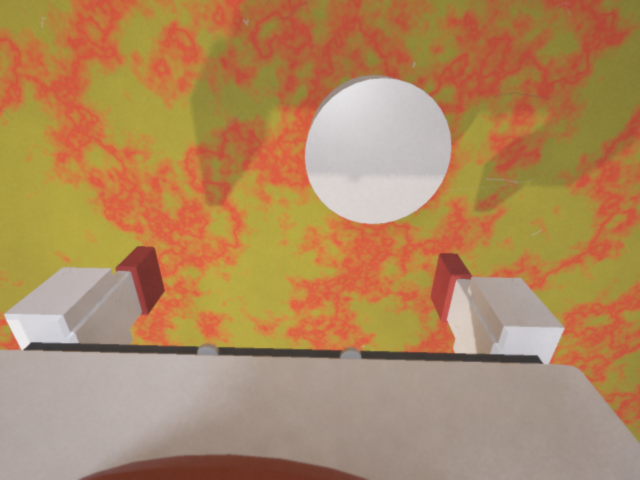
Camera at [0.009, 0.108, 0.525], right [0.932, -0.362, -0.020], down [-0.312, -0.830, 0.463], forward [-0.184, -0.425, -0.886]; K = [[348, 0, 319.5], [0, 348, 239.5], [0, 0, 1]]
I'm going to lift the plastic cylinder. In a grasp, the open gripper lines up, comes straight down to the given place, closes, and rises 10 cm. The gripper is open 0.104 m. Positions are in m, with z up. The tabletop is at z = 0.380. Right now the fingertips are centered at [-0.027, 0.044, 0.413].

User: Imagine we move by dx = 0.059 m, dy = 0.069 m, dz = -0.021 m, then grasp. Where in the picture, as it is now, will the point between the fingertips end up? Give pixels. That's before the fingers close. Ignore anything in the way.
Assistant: [389, 11]

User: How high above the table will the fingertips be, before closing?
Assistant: 0.012 m

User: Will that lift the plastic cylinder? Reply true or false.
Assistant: false
